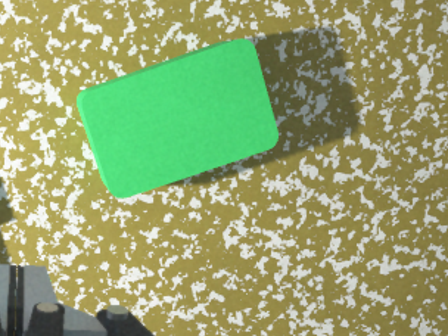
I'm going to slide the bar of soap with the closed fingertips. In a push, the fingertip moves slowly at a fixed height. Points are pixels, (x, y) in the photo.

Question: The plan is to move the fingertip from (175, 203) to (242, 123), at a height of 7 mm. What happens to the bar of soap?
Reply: It slides, and turns counterclockwise by about 20° (seen from above).
